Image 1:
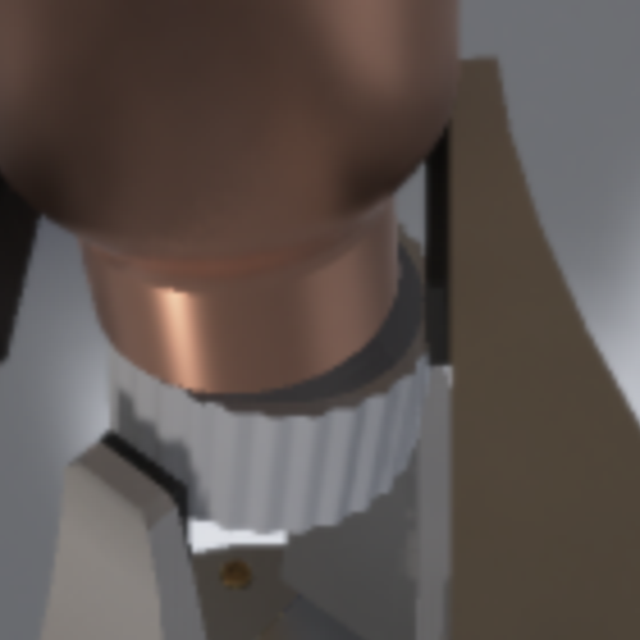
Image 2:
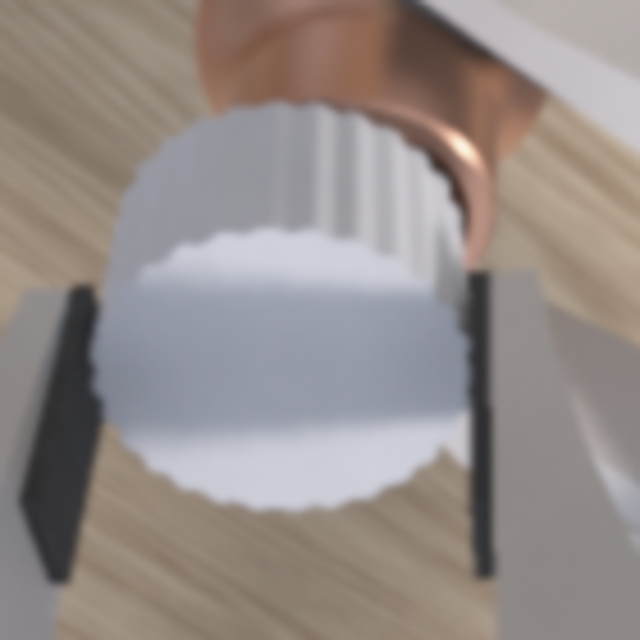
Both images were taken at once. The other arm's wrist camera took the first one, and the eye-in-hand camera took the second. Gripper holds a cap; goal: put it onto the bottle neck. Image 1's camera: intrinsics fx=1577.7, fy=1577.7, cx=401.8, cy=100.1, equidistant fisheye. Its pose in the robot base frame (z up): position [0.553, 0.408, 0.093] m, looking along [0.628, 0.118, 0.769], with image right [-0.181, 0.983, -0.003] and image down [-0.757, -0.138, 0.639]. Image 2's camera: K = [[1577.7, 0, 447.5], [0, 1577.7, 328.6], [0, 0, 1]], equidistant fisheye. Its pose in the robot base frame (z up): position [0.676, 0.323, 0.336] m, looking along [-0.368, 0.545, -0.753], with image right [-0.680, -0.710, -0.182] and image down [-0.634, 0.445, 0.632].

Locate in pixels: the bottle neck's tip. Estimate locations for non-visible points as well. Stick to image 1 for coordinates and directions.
(245,279)

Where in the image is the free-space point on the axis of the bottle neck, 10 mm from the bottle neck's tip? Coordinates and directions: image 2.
(342,286)

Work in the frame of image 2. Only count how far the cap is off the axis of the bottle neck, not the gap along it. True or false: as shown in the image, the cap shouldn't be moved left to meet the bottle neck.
True

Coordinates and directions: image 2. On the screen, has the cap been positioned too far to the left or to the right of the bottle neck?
It has been positioned too far to the left.

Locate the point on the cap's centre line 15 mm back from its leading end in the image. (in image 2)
(283,354)

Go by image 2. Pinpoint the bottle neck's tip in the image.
(352,212)

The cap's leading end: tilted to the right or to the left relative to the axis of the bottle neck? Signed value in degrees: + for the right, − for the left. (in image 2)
-4

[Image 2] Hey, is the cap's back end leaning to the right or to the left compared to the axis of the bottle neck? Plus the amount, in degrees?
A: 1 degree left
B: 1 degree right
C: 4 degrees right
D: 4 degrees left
C

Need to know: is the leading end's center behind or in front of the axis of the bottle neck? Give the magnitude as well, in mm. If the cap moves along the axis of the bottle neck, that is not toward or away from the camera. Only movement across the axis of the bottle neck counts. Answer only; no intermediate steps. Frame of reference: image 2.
In front, 0.6 mm

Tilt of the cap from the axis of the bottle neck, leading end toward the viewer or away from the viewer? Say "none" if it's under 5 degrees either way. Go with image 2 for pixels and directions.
Away

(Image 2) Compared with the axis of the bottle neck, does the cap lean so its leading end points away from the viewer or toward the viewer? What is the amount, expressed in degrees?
Away, 8 degrees

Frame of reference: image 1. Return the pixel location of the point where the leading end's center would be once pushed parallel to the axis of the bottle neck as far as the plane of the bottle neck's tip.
(269,239)

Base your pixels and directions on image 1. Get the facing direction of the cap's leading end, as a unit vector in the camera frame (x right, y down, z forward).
[0.12, -0.77, -0.62]

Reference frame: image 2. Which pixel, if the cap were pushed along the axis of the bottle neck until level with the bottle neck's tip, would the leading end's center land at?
(296,200)

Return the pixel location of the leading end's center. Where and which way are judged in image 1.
(275,288)

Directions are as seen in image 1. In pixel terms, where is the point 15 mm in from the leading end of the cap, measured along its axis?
(265,387)

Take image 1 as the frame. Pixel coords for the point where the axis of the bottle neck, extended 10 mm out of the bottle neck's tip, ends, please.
(256,351)

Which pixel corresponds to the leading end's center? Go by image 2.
(288,248)

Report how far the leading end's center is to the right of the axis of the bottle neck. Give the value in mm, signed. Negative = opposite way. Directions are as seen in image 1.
2.7
